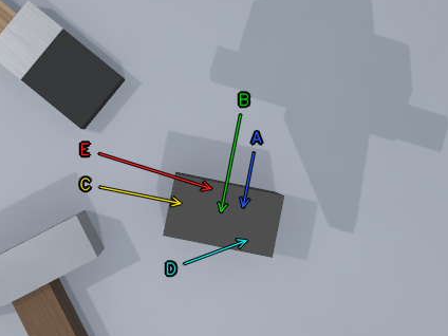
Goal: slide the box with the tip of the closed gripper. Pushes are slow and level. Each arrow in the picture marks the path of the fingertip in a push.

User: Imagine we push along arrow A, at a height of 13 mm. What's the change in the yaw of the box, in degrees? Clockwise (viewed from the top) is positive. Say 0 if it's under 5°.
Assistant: 14

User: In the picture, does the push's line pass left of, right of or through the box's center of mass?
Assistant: Right of it

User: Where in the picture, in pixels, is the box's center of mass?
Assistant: (221, 212)

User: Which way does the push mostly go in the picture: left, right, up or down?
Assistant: down
